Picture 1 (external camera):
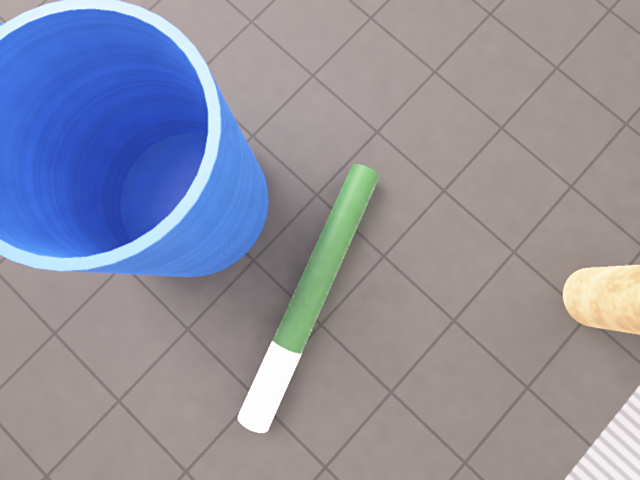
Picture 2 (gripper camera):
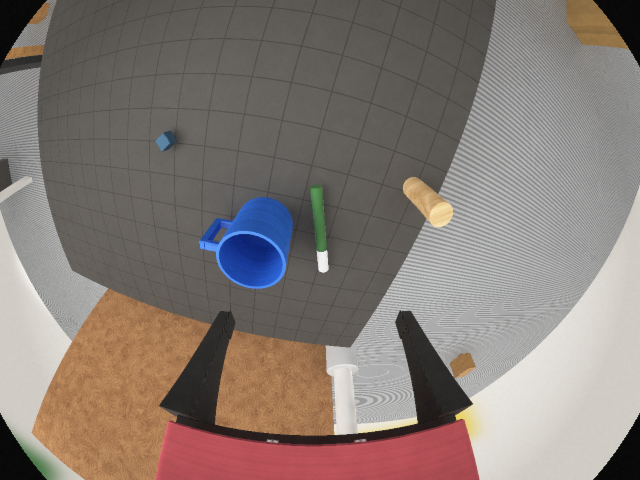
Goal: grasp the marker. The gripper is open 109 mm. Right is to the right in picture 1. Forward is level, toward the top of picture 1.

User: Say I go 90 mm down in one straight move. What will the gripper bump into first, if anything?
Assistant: Nothing
